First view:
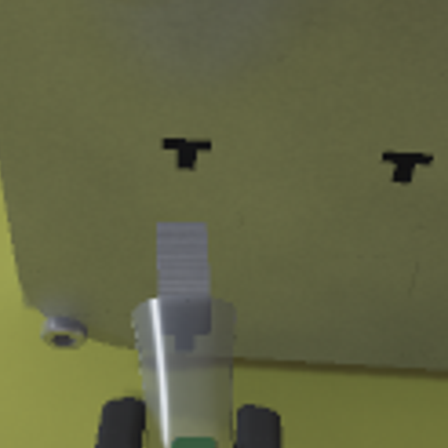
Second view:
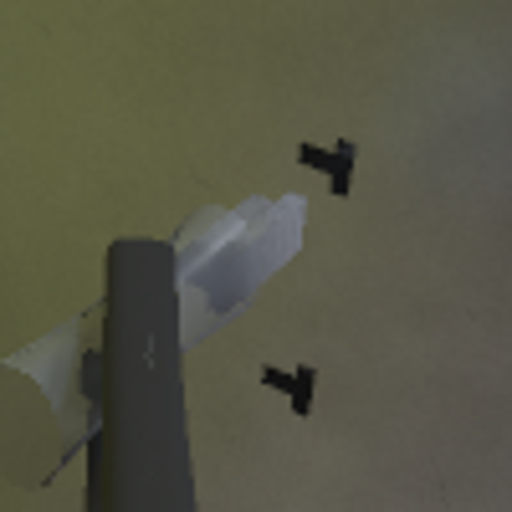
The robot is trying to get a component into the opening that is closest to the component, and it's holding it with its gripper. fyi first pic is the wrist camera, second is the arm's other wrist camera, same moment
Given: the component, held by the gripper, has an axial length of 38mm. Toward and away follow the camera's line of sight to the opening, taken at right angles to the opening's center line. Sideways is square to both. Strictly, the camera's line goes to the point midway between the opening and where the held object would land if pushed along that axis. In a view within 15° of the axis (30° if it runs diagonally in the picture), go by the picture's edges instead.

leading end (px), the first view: (180, 235)
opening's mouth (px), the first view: (186, 154)
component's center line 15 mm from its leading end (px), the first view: (186, 357)
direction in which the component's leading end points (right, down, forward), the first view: [-0.04, -0.92, 0.39]
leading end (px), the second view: (278, 212)
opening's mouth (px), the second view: (325, 161)
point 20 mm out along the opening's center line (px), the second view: (214, 236)
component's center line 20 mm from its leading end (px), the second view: (151, 317)
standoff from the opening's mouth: 12 mm
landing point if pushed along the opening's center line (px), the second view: (342, 168)
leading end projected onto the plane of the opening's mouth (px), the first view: (186, 144)
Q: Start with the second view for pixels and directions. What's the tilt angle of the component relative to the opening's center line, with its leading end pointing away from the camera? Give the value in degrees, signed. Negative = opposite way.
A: -5
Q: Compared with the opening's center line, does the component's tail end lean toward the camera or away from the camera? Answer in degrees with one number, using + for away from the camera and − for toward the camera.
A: 5
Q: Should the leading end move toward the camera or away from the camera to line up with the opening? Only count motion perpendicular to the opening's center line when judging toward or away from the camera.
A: away
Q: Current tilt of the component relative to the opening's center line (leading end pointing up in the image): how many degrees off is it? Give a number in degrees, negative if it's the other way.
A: 3
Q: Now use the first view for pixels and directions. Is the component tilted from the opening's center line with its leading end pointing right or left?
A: left
